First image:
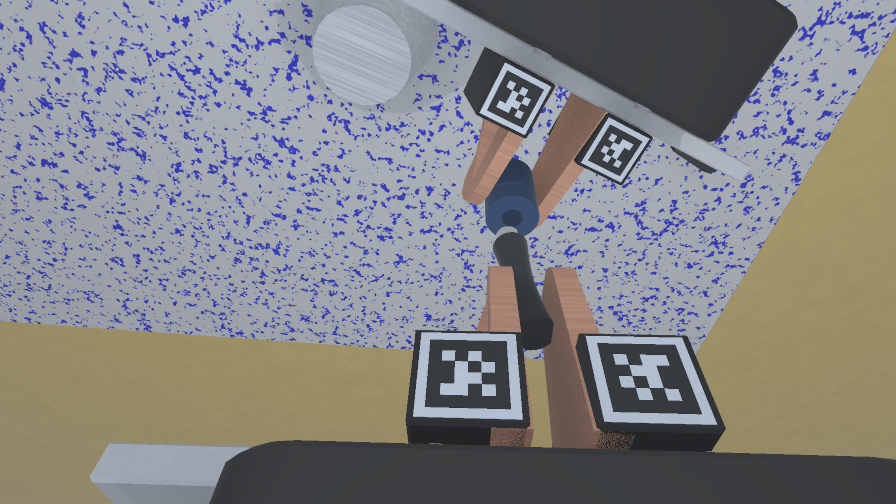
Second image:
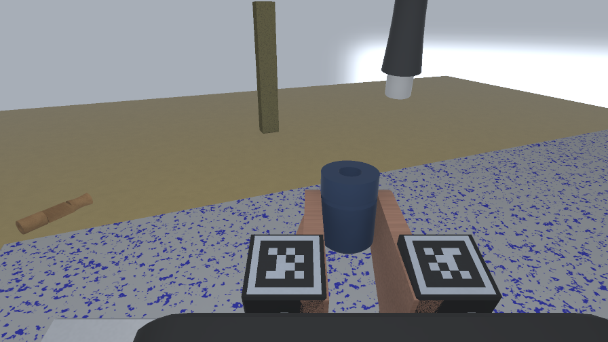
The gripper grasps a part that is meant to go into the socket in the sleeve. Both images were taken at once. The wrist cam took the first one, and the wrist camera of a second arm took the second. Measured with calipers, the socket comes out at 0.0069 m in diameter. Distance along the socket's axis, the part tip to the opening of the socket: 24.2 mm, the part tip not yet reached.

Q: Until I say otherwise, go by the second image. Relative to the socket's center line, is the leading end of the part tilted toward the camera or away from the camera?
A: Away

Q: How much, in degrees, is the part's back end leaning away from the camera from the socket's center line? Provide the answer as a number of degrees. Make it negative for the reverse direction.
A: -9

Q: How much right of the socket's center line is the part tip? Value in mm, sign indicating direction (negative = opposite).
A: +10.5

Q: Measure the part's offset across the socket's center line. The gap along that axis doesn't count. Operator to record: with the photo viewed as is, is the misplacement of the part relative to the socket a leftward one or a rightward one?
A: Rightward

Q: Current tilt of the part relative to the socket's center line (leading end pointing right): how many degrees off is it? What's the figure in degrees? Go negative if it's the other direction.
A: -1

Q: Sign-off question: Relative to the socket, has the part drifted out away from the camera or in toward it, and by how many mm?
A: In toward the camera, 7.2 mm

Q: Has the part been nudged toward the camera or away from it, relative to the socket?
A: Toward it

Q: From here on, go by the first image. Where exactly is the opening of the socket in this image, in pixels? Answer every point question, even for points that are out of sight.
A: (512, 218)

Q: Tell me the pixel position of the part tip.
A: (506, 235)

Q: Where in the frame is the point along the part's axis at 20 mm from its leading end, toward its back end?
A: (519, 279)

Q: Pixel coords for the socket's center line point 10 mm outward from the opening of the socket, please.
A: (514, 237)

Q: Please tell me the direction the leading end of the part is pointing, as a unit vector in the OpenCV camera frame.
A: [-0.04, -0.54, 0.84]

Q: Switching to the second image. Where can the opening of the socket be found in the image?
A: (350, 171)

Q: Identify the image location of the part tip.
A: (397, 94)

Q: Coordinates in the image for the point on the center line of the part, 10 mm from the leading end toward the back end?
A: (403, 51)

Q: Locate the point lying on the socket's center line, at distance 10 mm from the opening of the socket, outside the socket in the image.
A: (352, 139)

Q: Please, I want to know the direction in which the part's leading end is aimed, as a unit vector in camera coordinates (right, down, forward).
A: [0.01, 0.84, 0.55]

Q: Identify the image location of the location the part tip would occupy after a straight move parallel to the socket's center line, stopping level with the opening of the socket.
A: (387, 185)

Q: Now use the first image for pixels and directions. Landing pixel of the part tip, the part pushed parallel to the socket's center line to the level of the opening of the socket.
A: (502, 185)

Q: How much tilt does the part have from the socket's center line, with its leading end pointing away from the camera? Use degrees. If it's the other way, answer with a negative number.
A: +7

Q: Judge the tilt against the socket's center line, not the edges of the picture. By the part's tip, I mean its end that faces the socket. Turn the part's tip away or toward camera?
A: toward
